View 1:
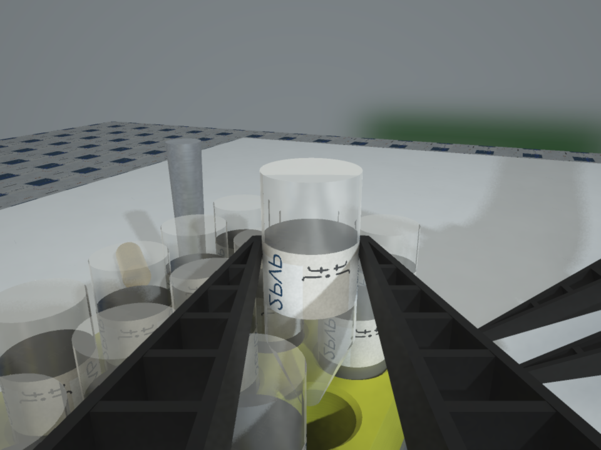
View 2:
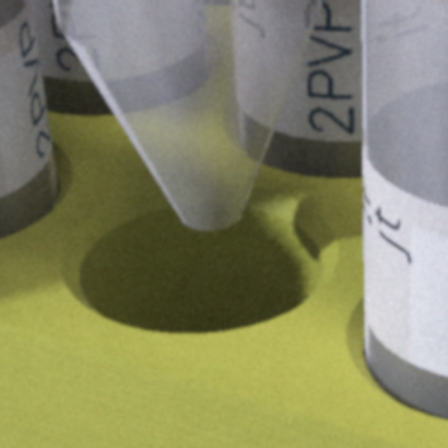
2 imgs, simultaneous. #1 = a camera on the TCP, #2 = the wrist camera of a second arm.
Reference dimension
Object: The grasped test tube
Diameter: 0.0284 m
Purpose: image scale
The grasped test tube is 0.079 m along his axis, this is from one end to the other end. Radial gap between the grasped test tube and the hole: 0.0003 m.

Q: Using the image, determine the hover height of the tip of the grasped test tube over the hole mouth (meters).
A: 0.0047 m
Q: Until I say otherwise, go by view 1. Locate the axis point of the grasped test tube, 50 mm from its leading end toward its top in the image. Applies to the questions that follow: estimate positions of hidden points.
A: (310, 262)
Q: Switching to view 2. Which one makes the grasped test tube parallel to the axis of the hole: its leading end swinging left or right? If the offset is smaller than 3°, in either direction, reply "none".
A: none
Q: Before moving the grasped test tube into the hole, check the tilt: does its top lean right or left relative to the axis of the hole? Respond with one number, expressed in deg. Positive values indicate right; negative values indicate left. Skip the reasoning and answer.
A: -1.0
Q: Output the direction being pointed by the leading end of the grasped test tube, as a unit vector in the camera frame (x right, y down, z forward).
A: [0.02, 0.74, 0.67]
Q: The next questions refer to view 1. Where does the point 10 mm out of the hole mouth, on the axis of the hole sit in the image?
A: (313, 388)
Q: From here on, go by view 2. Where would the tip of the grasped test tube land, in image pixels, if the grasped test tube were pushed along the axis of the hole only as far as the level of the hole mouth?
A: (214, 249)
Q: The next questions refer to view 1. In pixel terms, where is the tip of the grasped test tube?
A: (309, 398)
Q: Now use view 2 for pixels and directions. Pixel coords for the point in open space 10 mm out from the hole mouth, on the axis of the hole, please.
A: (193, 178)
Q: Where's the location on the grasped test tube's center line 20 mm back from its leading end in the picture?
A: (194, 52)
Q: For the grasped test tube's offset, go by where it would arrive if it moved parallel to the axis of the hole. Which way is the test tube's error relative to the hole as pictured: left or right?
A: Right
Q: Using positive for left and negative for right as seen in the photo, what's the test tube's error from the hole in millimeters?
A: -1.7 mm
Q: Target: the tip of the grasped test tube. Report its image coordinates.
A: (211, 214)
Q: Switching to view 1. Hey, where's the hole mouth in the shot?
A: (313, 413)
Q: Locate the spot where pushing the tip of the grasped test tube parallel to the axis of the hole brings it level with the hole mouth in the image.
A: (309, 410)
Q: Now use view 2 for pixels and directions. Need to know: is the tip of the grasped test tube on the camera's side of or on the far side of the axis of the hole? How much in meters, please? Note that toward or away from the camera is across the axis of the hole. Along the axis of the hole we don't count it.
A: far side, 0.0009 m
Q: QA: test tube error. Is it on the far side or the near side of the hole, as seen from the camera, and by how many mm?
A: Far side, 0.9 mm
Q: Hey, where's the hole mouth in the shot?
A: (200, 254)
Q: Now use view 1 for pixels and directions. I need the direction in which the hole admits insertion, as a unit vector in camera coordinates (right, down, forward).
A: [0.00, 0.94, 0.33]
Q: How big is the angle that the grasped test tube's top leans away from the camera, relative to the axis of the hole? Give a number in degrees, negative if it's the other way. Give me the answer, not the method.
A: -1.0
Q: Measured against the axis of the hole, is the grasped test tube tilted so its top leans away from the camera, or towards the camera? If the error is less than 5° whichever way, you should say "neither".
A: neither
